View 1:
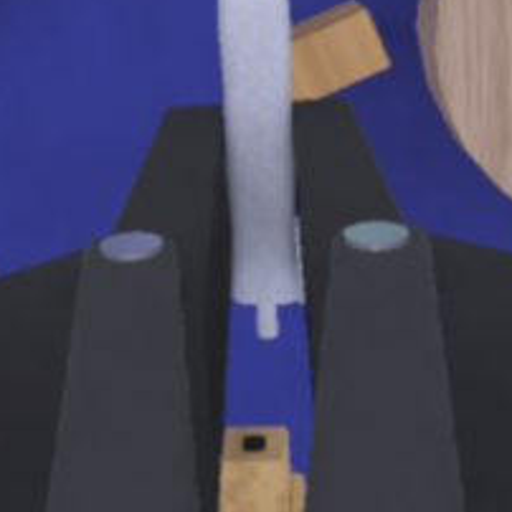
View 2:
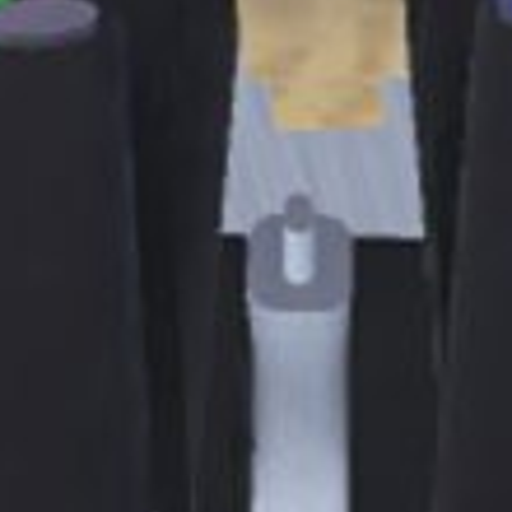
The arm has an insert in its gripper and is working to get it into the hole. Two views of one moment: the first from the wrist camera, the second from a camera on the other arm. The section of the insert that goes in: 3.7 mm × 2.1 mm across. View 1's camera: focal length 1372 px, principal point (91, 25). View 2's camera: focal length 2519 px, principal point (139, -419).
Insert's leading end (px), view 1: (267, 331)
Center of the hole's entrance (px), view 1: (254, 443)
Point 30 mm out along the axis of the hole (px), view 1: (232, 190)
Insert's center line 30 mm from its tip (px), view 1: (256, 71)
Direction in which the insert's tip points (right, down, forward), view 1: [0.07, 0.97, 0.24]
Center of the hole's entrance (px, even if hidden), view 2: (327, 81)
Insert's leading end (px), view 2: (298, 213)
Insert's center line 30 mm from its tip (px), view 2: (303, 468)
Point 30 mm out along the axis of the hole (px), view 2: (344, 343)
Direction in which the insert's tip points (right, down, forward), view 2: [-0.05, -0.80, -0.59]
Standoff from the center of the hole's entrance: 14 mm
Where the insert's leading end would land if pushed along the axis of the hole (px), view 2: (288, 86)
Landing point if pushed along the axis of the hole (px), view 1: (276, 444)
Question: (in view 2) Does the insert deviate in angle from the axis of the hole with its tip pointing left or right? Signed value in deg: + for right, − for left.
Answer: 2.2
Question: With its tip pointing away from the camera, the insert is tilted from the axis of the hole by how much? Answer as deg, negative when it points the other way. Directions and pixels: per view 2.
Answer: 2.8
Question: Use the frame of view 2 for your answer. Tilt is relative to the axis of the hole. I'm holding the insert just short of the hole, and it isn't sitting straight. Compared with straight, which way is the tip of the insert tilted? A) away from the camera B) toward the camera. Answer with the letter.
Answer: A
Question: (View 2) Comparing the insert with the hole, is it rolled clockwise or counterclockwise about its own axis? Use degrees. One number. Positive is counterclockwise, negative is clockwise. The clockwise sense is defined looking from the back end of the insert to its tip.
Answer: 2.5
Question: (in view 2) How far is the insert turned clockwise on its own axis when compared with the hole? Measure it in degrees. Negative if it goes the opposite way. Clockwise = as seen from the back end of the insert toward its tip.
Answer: -2.5
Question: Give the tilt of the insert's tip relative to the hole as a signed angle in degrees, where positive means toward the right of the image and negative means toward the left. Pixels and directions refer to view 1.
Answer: -1.9°
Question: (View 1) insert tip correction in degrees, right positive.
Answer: 1.9
